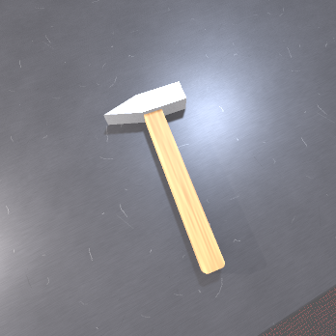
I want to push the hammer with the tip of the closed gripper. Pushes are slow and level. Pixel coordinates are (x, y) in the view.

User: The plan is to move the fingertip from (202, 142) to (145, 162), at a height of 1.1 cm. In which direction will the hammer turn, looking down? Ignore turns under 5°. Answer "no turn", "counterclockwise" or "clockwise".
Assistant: clockwise
